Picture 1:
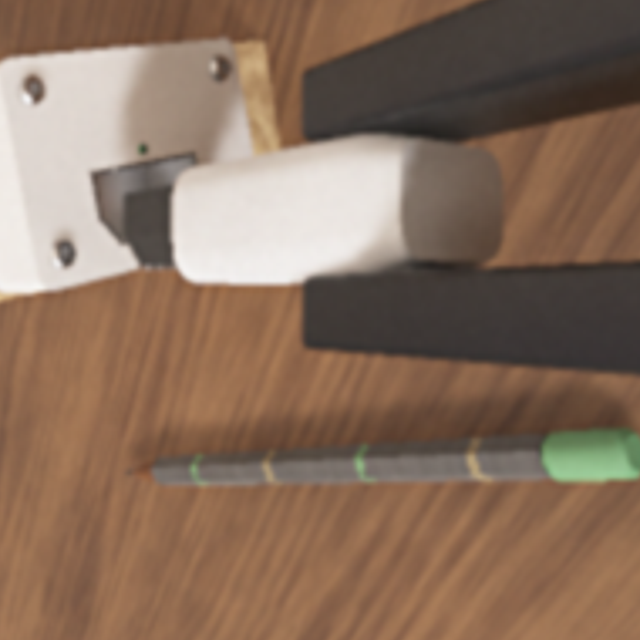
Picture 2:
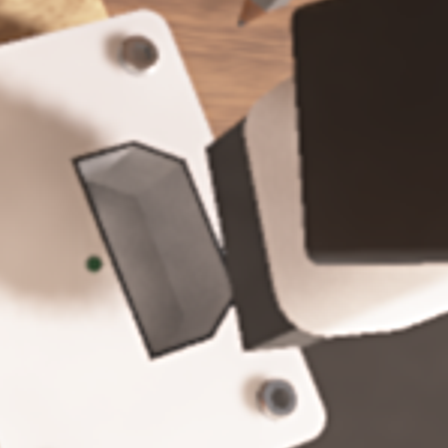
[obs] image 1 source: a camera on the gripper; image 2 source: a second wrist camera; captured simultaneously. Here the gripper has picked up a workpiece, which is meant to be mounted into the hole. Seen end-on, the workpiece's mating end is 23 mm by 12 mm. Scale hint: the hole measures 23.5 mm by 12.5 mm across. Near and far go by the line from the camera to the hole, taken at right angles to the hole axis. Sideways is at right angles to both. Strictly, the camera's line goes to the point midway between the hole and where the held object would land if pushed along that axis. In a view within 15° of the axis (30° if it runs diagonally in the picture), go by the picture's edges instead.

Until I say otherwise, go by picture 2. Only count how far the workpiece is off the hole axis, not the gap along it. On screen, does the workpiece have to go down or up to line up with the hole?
Up

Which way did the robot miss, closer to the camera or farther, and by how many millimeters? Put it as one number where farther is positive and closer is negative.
+4.9 mm

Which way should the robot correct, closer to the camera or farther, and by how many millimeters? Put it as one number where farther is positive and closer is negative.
-4.9 mm

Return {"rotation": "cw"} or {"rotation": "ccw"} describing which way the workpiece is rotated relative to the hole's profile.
{"rotation": "cw"}
